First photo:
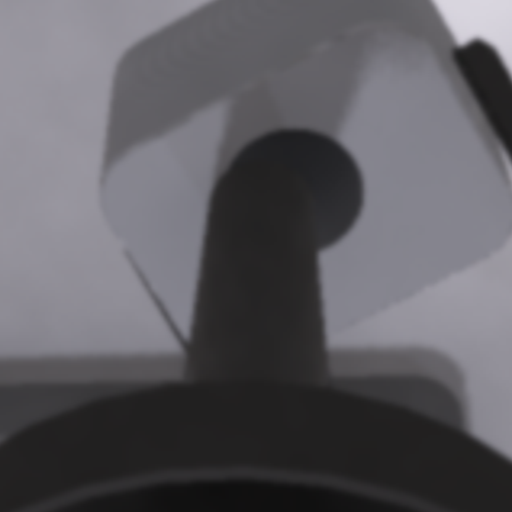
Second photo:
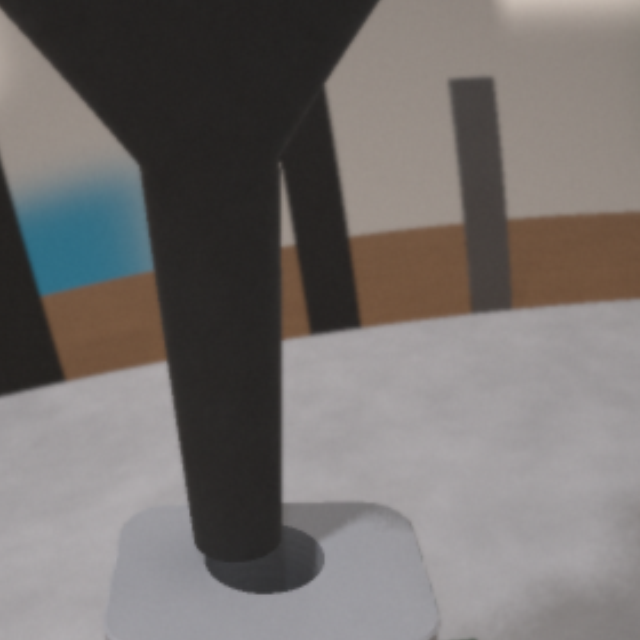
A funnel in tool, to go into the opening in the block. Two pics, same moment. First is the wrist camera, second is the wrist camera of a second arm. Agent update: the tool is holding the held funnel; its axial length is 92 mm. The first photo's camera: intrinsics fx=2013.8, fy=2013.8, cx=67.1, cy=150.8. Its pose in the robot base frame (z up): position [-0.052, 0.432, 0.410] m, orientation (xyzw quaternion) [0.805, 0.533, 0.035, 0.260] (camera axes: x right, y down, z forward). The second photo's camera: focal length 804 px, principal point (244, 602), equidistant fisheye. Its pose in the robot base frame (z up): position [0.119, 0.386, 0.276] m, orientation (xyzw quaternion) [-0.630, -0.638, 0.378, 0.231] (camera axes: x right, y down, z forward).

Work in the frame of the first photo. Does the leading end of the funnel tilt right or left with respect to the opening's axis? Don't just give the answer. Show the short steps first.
Leading end at (260, 207)
50 mm back along its center line: (254, 472)
If it were straight, that would be at (273, 455)
The difference has a component of 20.3 px left
At about 11.75 px/mm, that's 20.3 / 11.75 = 1.7 mm
Its tail end leans asin(1.7 / 50) = 2° that way, so its leading end points right
So: right

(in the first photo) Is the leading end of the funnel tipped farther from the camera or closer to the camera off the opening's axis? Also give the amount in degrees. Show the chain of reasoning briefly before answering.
If it were straight, the funnel would be seen about 25° from end-on
It's seen about 27° from end-on
Its tail end leans 27 - 25 = 2° farther from the camera, so its leading end points closer to the camera
So: closer, 2°

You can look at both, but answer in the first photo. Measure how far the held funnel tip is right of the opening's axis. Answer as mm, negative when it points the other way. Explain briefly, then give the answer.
Leading end at (260, 207), opening at (293, 193)
Gap along the axis ≈ 2.4 mm
Pushed straight in, it lands at (260, 197)
Its miss has a component of 33.0 px left
Scale that way ≈ 9.23 px/mm
Offset = 33.0 / 9.23 = 3.6 mm
So: -3.6
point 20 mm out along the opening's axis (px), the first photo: (300, 276)
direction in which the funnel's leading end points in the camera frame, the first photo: [0.10, -0.43, 0.90]
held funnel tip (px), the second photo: (238, 535)
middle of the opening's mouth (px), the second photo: (264, 556)
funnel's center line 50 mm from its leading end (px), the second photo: (207, 130)
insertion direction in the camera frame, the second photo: [0.01, 0.78, 0.63]
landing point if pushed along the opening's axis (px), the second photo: (238, 551)

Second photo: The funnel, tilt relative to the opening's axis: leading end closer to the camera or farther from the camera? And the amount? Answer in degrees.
farther, 1°
